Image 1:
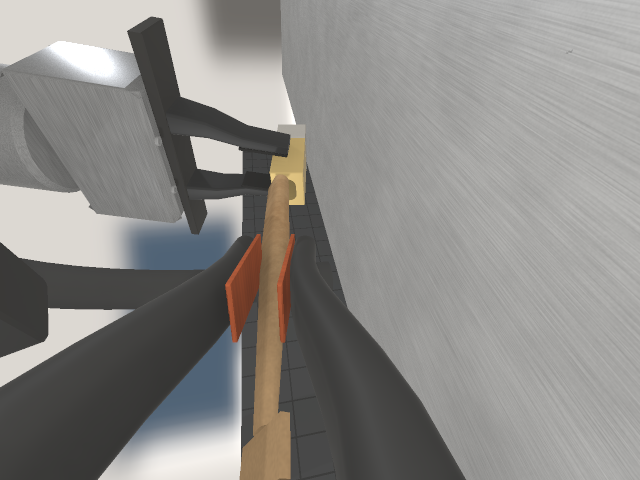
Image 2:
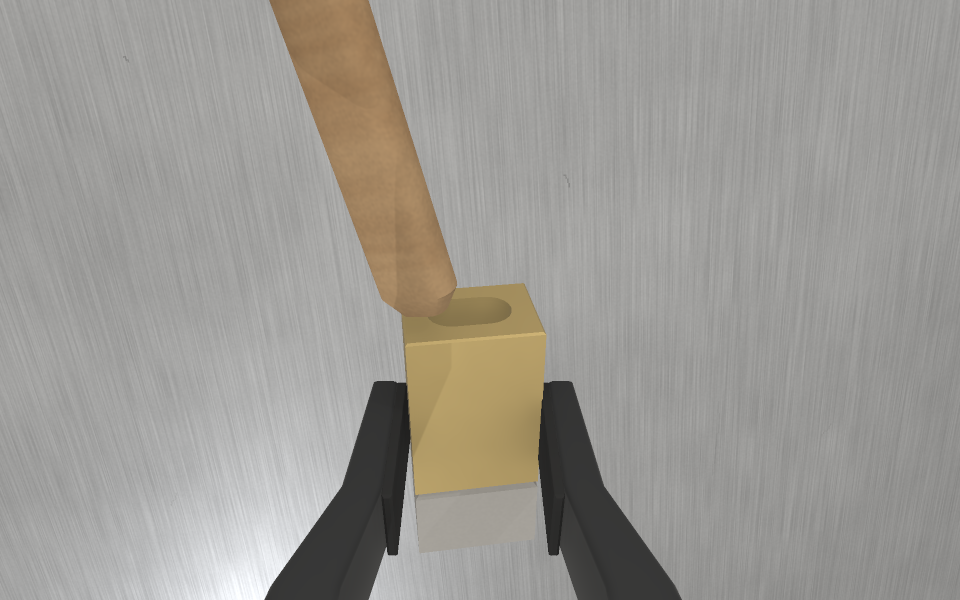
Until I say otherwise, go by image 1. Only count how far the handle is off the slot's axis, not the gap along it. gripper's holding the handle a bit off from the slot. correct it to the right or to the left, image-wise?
to the right
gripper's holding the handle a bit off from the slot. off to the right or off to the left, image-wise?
to the left
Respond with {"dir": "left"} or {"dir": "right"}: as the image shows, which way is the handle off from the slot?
{"dir": "left"}
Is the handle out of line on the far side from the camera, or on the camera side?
On the camera side, 7.4 mm.
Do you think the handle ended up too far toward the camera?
Yes
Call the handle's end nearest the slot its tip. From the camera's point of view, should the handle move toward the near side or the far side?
Toward the far side.
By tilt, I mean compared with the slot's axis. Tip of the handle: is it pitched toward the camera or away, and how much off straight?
Away, 15°
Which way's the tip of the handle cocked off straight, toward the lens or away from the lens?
Away
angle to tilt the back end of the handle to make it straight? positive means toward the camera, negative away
-15°
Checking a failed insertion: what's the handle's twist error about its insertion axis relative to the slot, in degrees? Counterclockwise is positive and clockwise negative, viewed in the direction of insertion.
-32°
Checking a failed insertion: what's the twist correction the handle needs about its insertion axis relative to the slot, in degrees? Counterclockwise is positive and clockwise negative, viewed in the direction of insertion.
32°
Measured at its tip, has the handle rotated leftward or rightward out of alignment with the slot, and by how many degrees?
Leftward, 2°
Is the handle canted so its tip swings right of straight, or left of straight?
Left
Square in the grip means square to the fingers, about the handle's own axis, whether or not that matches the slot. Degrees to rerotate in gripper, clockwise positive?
-31°
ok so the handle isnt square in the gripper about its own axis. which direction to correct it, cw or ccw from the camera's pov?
ccw
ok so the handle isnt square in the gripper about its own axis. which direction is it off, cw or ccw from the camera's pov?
cw
